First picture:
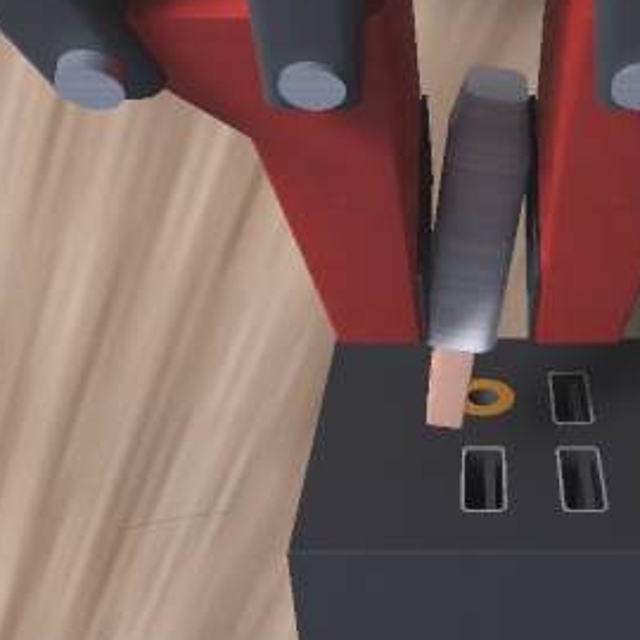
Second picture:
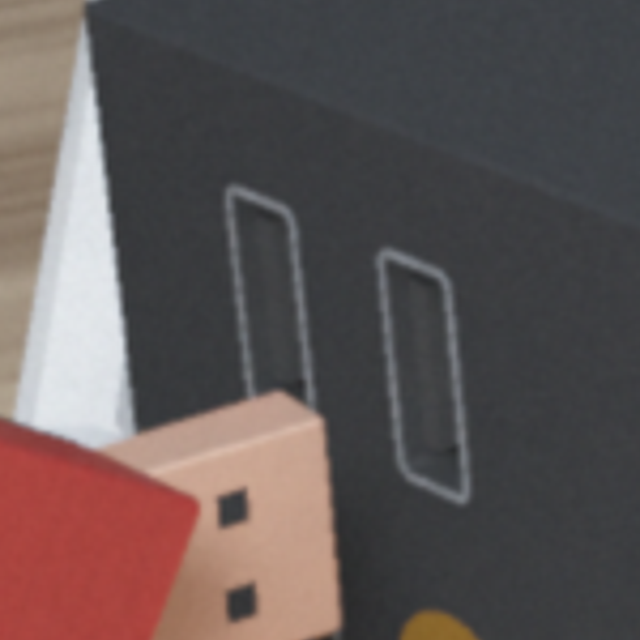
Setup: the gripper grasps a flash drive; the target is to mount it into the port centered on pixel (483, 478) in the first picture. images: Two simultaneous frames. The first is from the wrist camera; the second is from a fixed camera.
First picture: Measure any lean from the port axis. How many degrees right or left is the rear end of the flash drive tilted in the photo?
9° right.
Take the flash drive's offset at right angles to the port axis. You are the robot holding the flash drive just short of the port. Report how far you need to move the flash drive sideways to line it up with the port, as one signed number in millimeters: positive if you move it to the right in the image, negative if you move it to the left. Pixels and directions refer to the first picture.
+4.9 mm
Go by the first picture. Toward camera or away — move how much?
1.8 mm toward the camera.
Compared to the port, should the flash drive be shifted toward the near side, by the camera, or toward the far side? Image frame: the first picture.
Toward the near side, 1.8 mm.
